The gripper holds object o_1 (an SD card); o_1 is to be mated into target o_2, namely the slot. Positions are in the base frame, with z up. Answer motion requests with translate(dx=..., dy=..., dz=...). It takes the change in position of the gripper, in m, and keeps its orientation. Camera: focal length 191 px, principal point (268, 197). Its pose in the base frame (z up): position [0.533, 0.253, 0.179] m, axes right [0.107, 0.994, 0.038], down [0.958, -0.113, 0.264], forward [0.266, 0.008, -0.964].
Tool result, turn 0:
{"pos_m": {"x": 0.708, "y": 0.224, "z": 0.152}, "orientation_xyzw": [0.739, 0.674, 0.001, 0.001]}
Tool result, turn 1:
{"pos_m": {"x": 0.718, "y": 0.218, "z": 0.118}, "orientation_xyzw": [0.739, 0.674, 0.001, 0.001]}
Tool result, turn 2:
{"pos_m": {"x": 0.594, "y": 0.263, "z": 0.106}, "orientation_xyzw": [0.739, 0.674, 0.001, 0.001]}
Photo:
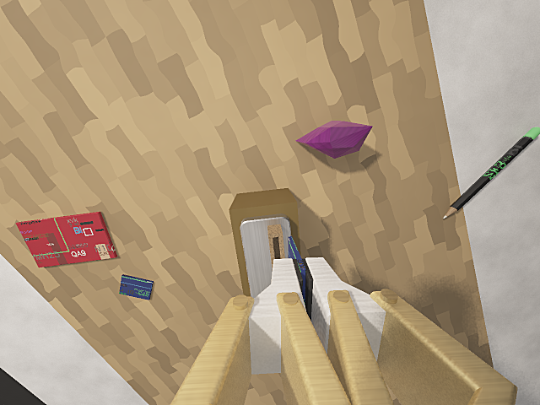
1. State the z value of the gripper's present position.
0.106
